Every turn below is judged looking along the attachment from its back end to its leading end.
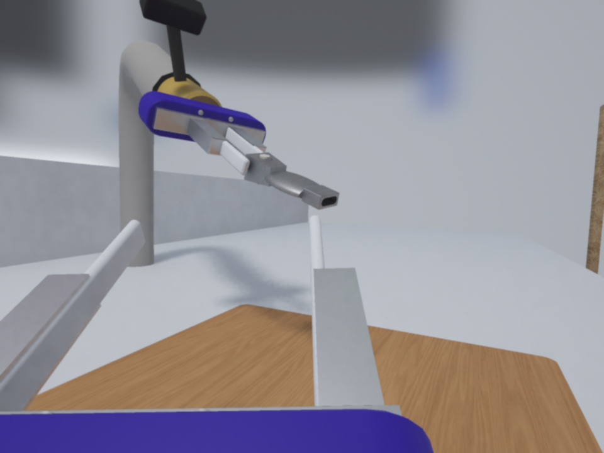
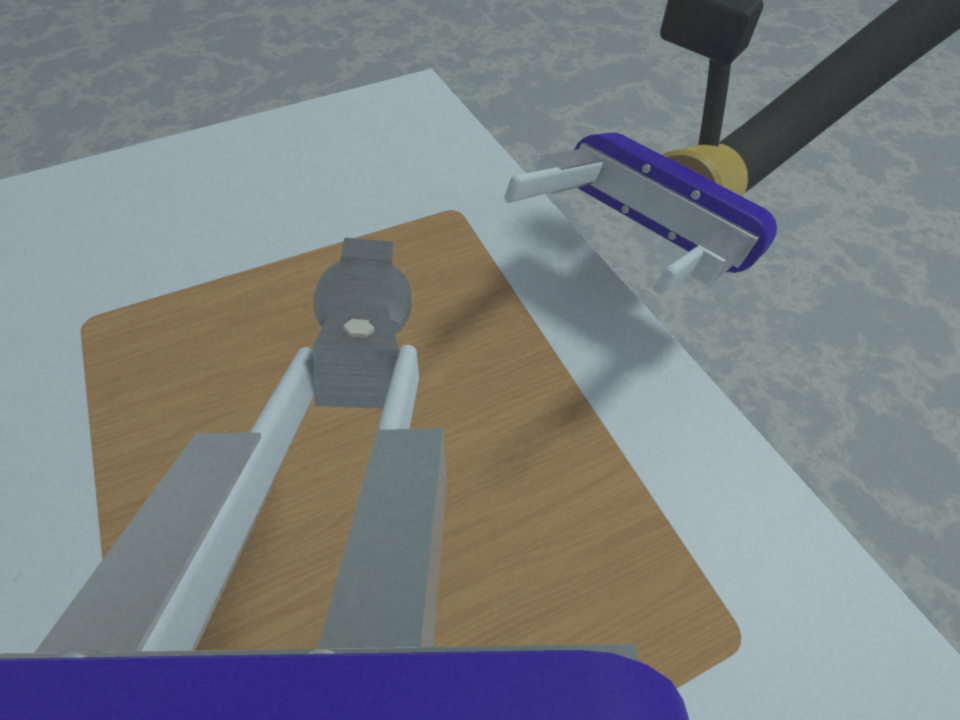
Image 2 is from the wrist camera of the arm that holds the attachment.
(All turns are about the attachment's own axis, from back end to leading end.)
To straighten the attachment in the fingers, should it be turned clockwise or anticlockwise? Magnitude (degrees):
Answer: Anticlockwise, 10°
